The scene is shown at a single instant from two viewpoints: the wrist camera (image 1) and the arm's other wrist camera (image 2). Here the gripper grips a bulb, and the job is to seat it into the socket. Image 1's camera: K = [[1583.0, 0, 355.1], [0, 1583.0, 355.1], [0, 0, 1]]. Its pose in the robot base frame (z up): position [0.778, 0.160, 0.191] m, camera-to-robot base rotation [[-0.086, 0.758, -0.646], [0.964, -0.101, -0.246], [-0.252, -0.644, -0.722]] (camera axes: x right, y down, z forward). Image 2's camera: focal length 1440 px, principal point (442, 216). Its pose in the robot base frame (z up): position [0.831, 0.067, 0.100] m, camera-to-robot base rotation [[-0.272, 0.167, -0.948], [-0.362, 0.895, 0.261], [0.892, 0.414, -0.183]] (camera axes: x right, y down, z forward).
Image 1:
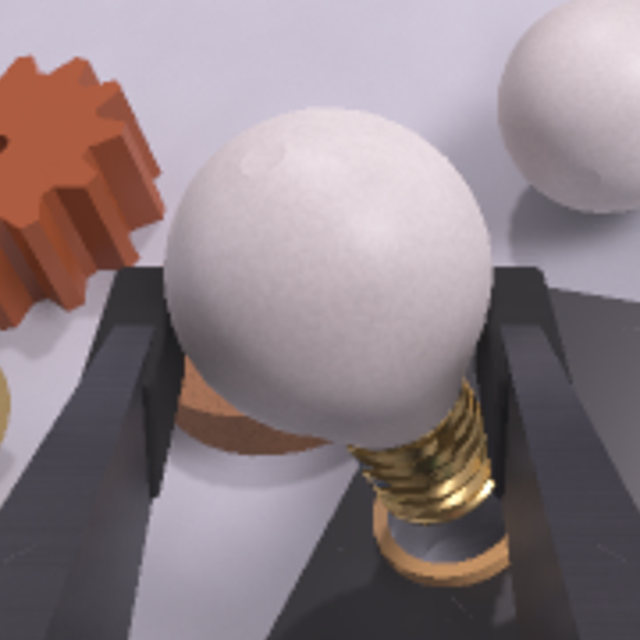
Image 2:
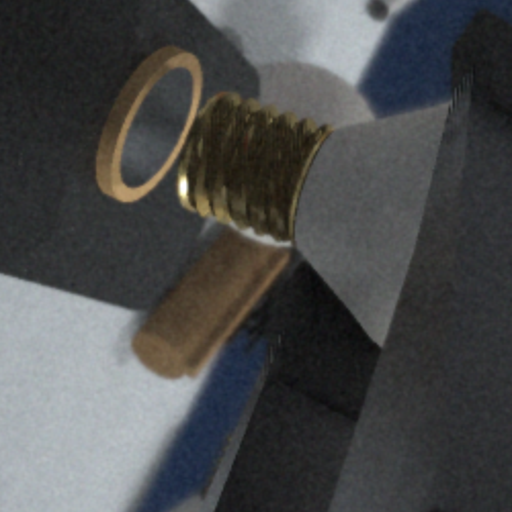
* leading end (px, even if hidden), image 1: (440, 473)
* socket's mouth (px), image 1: (452, 506)
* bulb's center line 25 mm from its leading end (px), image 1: (370, 349)
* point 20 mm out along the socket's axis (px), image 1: (418, 411)
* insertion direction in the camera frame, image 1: [0.25, 0.64, 0.72]
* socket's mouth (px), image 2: (158, 128)
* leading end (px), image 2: (205, 150)
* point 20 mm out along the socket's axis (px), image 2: (290, 190)
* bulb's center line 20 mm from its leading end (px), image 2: (345, 197)
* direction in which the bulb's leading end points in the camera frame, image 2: [-0.93, -0.31, 0.22]
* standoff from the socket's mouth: 7.3 mm
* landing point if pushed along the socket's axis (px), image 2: (158, 127)
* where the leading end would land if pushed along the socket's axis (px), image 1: (452, 506)

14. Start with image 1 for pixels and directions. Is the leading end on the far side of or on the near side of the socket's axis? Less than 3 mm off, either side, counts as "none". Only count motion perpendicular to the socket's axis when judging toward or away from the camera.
none

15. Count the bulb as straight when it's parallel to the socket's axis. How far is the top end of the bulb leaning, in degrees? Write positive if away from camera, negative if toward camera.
+2°

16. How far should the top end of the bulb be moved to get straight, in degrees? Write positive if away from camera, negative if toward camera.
-2°

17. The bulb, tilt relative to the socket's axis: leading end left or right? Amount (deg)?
right, 6°
